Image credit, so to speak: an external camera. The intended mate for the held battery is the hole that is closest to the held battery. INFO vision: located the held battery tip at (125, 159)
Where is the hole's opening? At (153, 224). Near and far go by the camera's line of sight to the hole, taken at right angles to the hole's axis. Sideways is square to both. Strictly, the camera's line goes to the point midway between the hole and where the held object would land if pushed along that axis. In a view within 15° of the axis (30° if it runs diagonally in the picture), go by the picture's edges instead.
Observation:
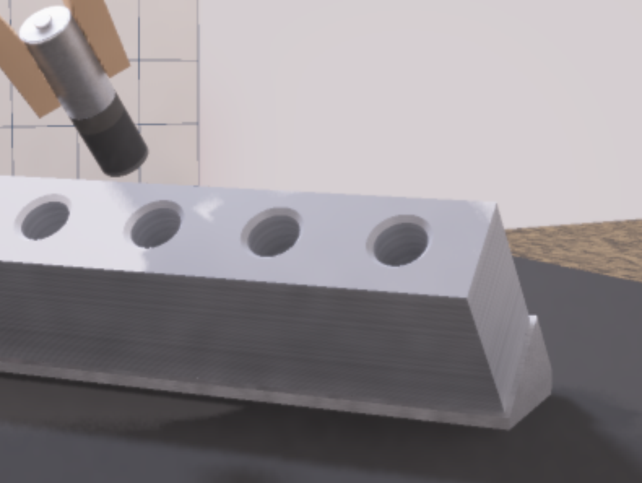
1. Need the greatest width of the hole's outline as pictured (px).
54 px
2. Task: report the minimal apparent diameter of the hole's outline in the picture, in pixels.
35 px
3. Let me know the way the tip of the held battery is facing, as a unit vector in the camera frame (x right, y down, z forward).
[0.27, 0.67, 0.69]
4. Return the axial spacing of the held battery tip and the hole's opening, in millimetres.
23 mm
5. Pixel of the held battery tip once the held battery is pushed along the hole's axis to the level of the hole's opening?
(154, 212)
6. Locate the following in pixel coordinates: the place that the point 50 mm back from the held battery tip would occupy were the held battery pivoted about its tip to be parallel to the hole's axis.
(50, 24)
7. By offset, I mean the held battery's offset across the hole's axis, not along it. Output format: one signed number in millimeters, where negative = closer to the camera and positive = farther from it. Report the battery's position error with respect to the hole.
4
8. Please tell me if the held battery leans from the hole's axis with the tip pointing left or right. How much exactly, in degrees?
right, 1.3°
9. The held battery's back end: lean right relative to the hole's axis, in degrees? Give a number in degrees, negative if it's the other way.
-1.3
